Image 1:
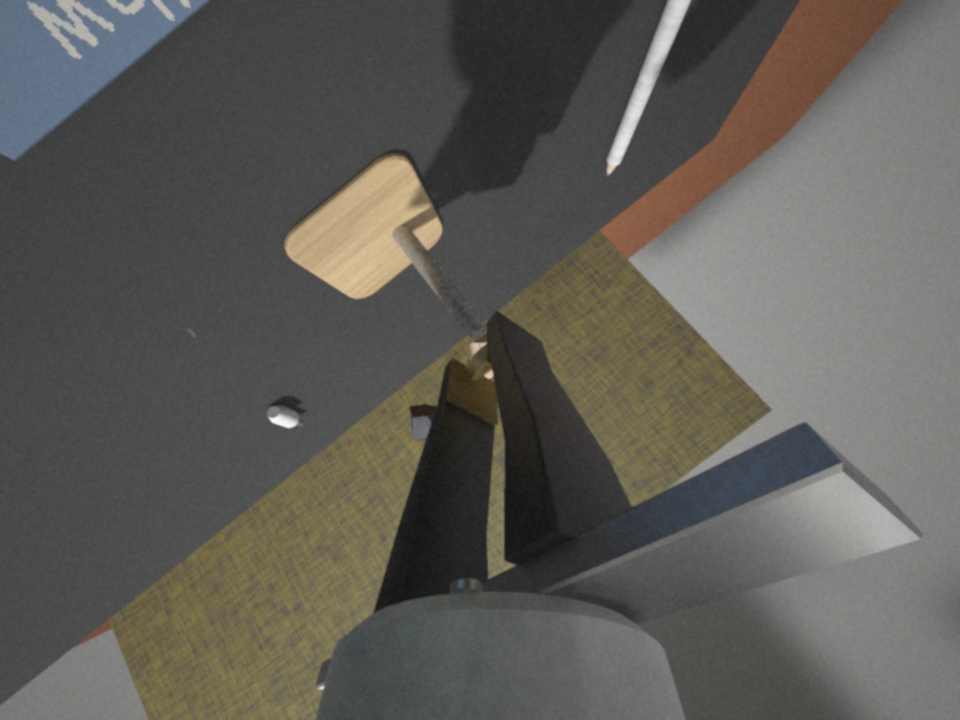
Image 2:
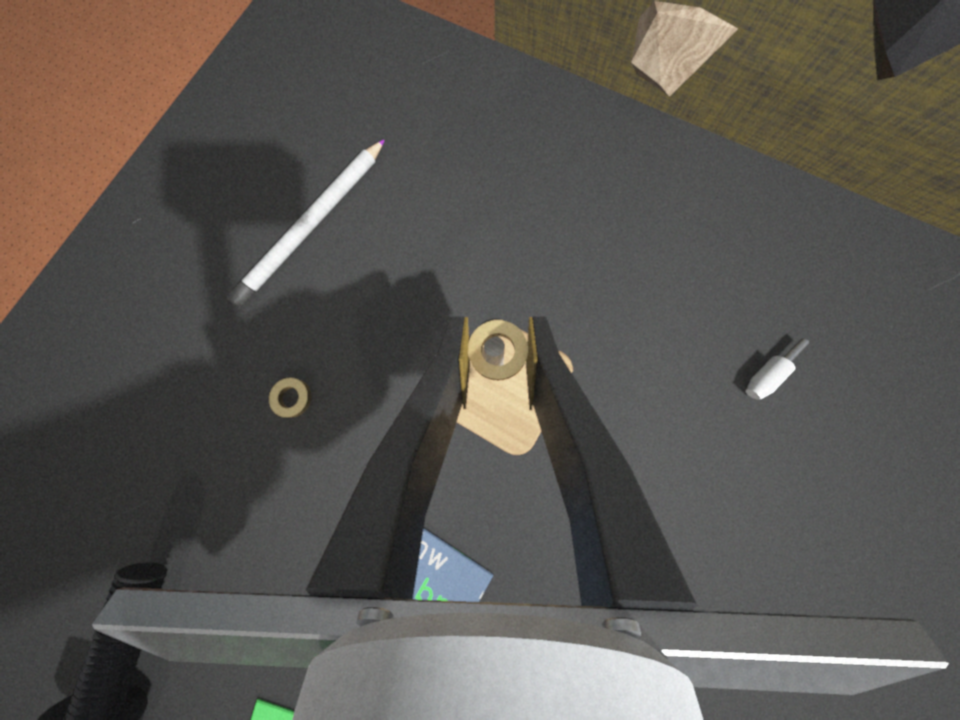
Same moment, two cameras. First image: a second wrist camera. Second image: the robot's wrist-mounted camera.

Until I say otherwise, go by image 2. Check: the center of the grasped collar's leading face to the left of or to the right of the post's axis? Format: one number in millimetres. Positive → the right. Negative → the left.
+1.4

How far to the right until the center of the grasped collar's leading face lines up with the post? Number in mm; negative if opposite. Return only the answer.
-1.4

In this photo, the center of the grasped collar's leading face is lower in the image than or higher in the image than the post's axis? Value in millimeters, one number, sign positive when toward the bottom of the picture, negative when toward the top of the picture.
+4.1

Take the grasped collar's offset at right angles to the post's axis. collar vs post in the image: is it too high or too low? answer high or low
low

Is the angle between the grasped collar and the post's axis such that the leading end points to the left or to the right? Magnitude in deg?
1.5° right
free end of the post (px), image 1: x=479, y=332
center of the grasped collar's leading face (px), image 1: x=484, y=352
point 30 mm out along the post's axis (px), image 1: x=527, y=392
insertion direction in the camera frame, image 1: [-0.60, -0.77, 0.22]
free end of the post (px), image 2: x=494, y=346
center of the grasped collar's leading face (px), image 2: x=498, y=352
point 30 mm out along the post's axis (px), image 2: x=493, y=325
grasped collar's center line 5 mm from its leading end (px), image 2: x=497, y=349
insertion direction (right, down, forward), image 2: [0.05, 0.17, 0.98]
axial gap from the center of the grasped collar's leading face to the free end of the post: 8.4 mm
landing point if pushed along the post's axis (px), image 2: x=498, y=356
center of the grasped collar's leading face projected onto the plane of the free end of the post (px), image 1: x=471, y=336
